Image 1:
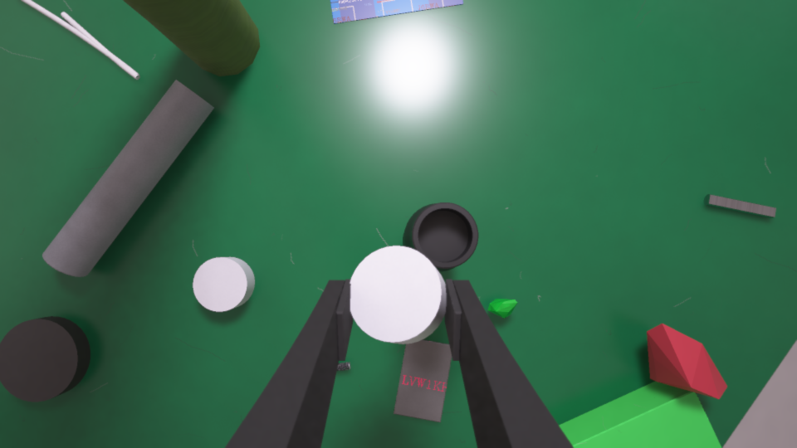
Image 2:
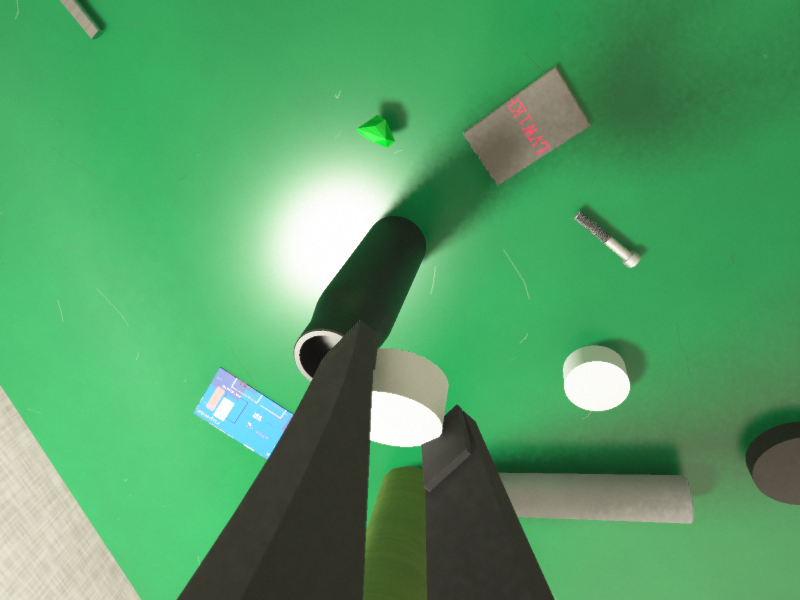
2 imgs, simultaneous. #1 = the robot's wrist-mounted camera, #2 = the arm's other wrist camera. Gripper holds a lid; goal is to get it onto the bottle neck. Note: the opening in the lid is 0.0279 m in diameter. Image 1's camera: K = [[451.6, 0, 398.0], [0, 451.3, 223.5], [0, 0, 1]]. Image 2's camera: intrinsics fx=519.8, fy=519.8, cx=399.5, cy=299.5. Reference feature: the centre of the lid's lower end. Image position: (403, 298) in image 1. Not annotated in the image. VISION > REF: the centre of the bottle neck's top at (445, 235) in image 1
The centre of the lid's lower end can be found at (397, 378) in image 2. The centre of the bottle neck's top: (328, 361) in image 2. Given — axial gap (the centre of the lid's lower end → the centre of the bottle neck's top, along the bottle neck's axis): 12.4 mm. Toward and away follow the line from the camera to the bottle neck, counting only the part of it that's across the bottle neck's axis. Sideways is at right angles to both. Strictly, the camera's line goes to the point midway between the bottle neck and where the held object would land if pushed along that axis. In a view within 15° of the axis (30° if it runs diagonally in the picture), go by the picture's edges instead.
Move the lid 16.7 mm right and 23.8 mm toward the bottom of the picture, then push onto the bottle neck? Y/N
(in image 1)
No. That move goes the wrong way. Tilt the lid's rear end 14° right and 14° toward the bottom of the picture, pivoting on its leading end. Move the lid 16.7 mm right and 23.8 mm toward the top of the picture. Then slide it straight on.
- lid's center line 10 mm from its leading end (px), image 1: (397, 294)
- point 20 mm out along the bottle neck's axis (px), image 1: (451, 233)
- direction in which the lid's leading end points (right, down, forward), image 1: [0.24, 0.29, 0.93]
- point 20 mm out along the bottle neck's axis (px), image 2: (307, 396)
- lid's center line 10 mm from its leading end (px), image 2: (391, 405)
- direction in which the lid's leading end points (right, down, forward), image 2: [0.18, -0.74, 0.64]
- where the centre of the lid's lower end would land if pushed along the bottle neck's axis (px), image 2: (406, 356)
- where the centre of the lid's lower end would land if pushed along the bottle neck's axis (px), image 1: (403, 295)

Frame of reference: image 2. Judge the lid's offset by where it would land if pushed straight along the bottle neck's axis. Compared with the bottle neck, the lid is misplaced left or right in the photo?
Right

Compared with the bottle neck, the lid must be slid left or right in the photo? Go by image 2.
Left
